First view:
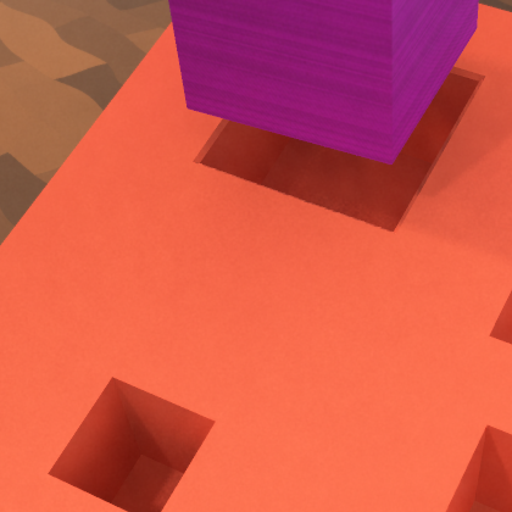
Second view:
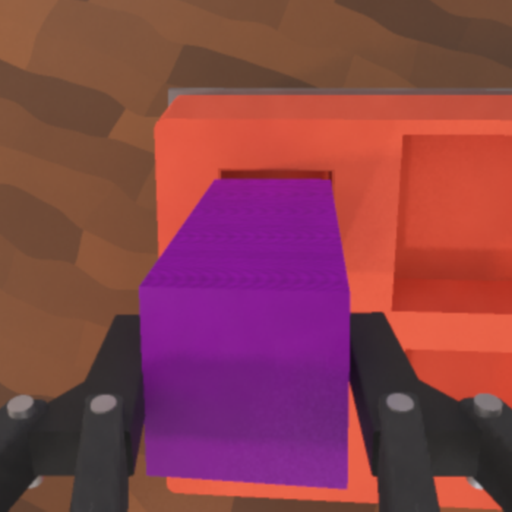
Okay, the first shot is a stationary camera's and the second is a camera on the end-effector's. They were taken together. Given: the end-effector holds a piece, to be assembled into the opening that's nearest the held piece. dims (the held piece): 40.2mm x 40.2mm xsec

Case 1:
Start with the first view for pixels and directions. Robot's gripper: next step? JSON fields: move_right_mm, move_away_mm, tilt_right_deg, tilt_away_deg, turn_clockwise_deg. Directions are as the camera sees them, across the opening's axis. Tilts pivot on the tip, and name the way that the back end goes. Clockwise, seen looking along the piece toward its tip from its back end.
{"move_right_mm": 0.8, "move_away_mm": -1.0, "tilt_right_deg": 0, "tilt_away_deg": -7, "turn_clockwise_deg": 1}
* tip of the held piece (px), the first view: (334, 67)
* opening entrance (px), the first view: (340, 118)
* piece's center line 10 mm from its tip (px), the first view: (332, 22)
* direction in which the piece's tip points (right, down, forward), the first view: [0.09, 0.62, 0.78]
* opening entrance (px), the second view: (275, 223)
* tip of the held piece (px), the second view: (272, 235)
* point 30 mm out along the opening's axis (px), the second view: (276, 256)
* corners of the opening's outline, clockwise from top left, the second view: (220, 170), (332, 172), (328, 275), (221, 272)
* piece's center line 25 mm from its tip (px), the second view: (268, 256)
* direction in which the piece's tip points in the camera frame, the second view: [0.14, -0.16, 0.98]
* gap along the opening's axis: 0.012 m
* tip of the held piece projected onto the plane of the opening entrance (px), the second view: (272, 222)
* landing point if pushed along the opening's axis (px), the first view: (336, 115)
